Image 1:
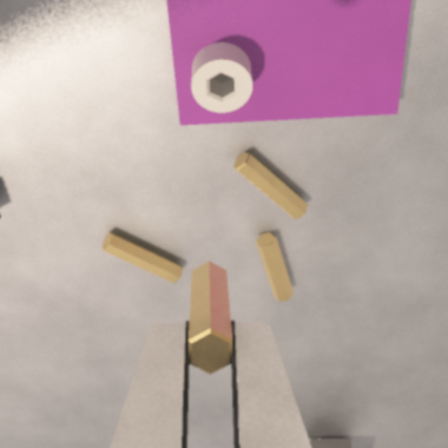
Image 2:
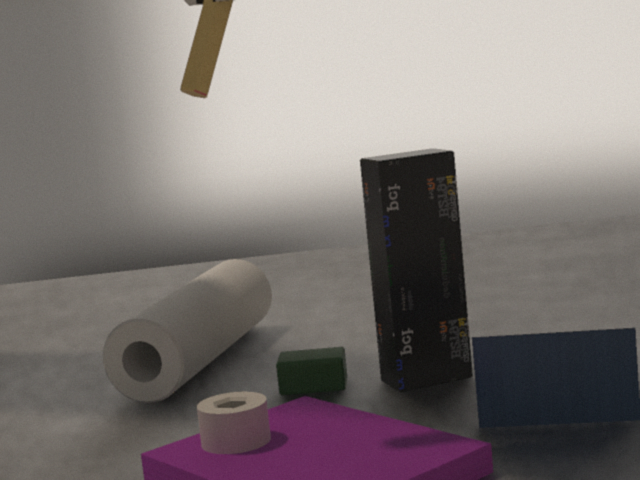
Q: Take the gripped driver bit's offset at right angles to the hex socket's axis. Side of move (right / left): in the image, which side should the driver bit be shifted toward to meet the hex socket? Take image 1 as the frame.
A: Right
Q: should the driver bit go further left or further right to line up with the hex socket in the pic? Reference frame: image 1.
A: further right
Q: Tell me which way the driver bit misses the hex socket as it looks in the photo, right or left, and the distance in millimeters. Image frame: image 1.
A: Left, 4.4 millimeters
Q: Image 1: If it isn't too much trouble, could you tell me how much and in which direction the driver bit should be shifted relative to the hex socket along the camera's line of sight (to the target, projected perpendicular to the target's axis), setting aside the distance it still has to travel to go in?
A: 2.1 mm away from the camera
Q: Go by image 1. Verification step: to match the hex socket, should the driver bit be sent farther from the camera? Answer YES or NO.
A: YES
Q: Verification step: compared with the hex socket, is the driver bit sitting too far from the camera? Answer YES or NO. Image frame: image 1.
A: NO
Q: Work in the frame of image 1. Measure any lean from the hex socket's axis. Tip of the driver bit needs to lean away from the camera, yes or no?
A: No
